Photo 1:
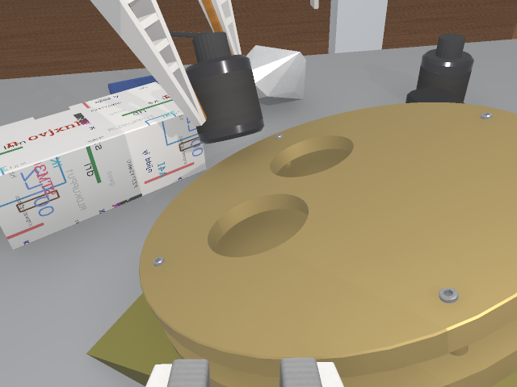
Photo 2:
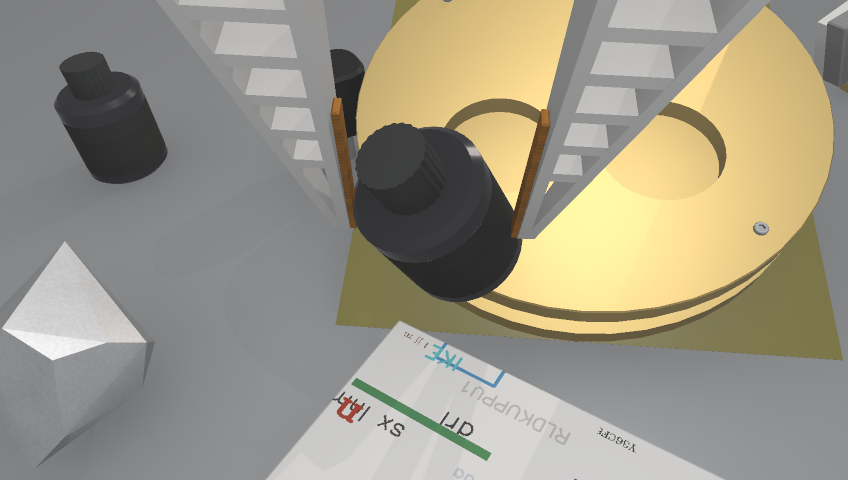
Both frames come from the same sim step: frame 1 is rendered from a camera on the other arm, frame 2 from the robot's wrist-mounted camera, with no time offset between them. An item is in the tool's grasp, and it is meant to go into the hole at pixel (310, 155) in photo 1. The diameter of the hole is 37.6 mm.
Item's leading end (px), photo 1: (233, 137)
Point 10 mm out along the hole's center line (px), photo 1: (304, 134)
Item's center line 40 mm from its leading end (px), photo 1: (213, 55)
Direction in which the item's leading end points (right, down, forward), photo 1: [0.22, 0.96, 0.18]
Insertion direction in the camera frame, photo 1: [0.31, 0.84, 0.44]
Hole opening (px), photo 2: (497, 143)
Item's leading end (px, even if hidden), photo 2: (465, 247)
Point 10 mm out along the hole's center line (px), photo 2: (497, 123)
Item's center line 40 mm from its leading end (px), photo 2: (406, 175)
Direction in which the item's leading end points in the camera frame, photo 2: [0.38, 0.41, 0.83]
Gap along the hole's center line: 9.7 mm
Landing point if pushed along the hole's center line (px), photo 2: (467, 263)
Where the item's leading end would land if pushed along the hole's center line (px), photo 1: (239, 154)
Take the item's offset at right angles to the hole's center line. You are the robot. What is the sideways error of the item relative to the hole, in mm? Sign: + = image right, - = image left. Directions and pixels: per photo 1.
-31.3 mm
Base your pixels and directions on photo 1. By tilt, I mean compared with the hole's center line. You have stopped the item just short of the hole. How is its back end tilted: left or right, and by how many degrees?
Right, 6°
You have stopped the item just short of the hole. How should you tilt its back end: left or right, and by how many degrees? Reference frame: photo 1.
Left, 6°
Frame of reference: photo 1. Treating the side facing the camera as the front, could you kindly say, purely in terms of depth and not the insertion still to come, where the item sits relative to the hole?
Behind it
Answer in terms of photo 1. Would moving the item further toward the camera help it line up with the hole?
Yes
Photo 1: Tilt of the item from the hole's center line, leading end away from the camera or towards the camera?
Towards
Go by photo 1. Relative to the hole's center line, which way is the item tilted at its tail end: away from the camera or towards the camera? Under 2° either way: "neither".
Away
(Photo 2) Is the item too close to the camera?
Yes.
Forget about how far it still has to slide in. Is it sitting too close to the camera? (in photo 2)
Yes
